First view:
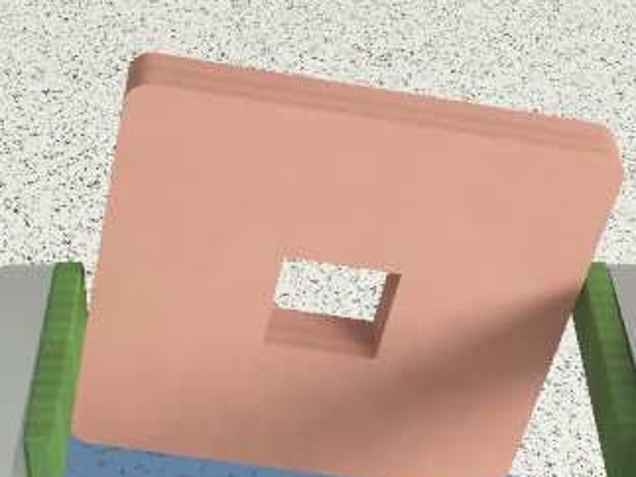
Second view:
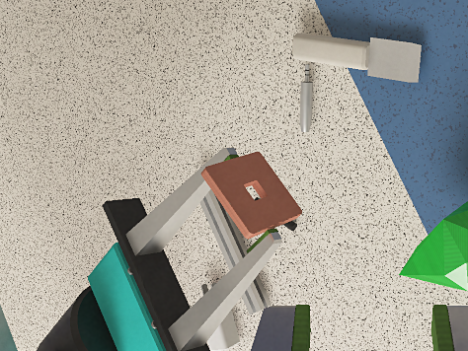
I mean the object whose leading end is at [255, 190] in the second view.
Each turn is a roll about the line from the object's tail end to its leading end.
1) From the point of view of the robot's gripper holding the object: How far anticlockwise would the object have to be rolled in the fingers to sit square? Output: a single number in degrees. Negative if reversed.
11
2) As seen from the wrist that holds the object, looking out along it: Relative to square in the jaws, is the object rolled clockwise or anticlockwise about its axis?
Clockwise
